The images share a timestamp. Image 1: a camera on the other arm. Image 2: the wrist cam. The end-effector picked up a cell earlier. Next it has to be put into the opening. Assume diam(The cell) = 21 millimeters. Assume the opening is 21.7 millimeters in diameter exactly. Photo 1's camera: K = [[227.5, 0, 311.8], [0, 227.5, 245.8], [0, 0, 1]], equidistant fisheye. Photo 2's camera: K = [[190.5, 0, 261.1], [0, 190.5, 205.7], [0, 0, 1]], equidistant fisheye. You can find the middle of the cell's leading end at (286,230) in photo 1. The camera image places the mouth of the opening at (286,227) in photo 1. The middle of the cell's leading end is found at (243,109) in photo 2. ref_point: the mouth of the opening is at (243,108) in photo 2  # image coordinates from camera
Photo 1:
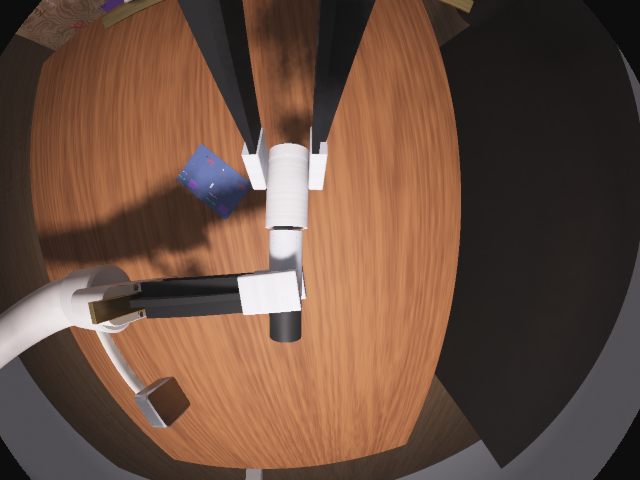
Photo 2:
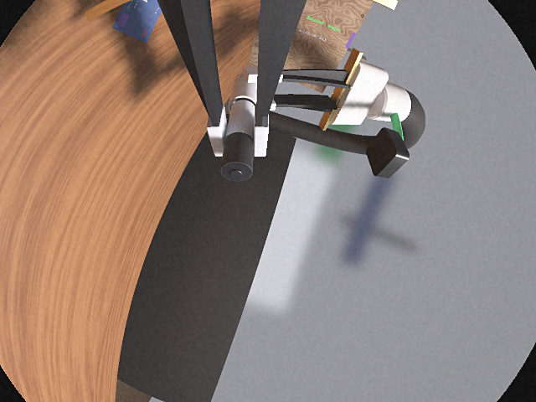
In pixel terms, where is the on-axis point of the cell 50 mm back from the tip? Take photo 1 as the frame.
(285,308)
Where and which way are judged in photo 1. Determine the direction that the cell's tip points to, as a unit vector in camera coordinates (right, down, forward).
[0.02, -1.00, 0.01]
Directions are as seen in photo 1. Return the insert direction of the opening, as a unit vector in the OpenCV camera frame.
[0.02, -1.00, 0.01]
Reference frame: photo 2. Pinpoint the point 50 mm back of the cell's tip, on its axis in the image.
(238,149)
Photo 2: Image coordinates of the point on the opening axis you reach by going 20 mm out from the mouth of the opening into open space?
(241,122)
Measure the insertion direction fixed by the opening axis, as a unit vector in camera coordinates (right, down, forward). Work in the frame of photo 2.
[0.00, -0.90, 0.44]
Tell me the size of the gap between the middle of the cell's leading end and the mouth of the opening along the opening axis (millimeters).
1.8 mm
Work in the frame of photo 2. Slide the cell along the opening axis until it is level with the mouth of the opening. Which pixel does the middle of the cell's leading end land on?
(243,108)
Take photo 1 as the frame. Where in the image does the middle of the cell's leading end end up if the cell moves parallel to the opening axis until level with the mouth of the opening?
(286,227)
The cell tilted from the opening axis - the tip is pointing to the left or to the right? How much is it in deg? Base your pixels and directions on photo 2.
0.0 degrees
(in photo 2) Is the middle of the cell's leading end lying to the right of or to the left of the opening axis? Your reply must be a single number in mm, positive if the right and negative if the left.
0.1
